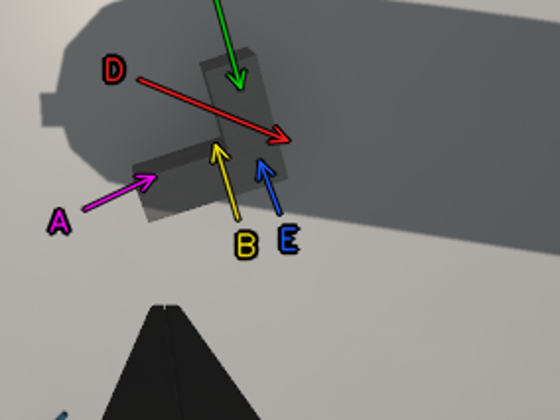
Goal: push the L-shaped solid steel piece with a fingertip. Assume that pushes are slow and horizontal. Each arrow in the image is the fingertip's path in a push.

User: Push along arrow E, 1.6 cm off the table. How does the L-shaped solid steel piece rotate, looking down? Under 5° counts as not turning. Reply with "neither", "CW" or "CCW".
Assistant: CCW
